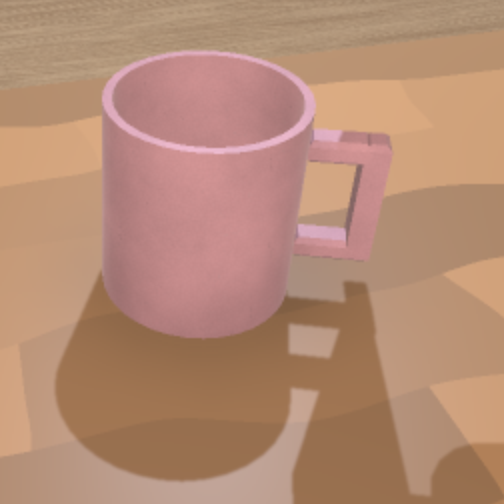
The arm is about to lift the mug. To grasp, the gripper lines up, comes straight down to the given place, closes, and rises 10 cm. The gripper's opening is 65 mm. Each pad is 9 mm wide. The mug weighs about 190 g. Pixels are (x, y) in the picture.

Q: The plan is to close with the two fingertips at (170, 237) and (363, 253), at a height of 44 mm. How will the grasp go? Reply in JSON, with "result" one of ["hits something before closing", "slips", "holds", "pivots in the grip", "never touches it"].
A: {"result": "hits something before closing"}
